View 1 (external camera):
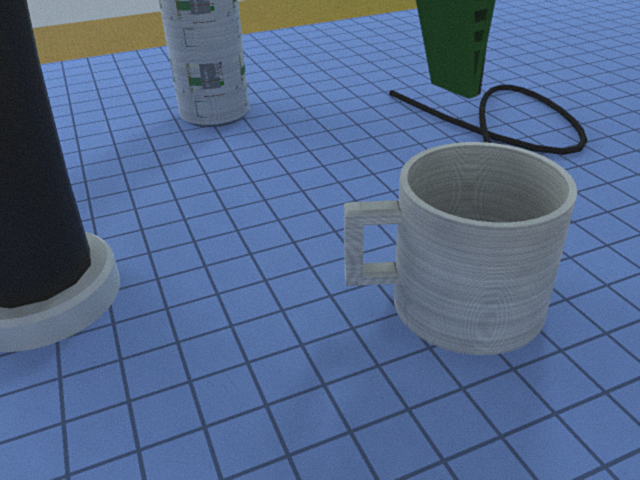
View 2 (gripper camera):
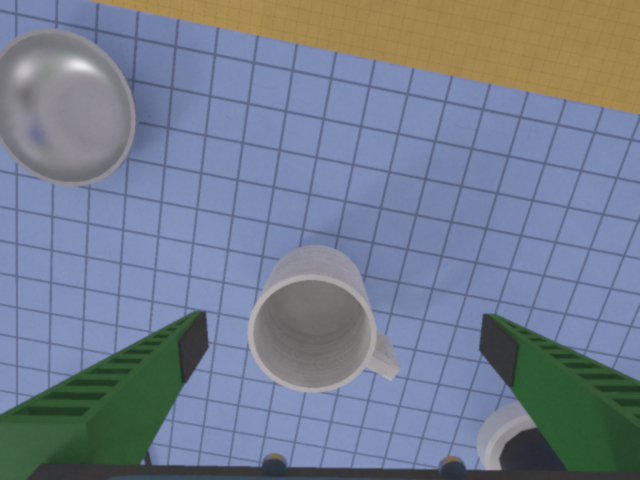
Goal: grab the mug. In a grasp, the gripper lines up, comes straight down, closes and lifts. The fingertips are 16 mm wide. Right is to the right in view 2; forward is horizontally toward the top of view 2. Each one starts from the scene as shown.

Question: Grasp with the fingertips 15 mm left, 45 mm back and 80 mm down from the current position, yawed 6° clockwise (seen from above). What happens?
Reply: It's held firmly, and lifts cleanly.

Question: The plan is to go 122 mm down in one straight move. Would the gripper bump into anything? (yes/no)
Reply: no

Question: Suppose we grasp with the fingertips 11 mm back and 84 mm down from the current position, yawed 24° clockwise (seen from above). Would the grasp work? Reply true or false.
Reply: false
